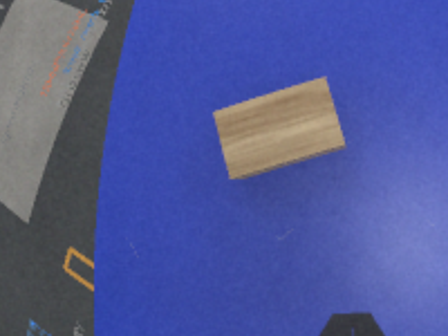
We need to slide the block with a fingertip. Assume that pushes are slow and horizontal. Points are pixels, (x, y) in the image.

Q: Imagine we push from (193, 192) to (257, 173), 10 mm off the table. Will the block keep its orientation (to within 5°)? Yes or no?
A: No
